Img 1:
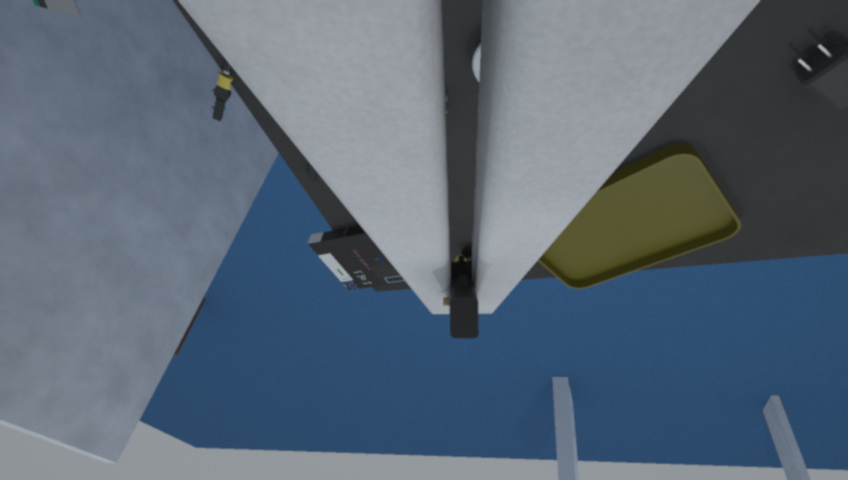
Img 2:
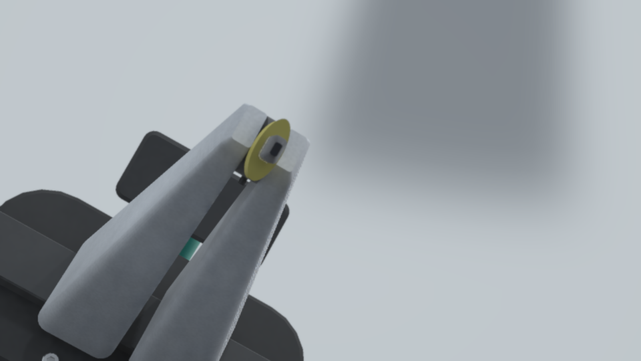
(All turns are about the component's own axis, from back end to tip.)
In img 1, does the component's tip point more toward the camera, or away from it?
Away

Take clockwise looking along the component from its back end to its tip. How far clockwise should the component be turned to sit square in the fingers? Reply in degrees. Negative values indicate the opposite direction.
0.0
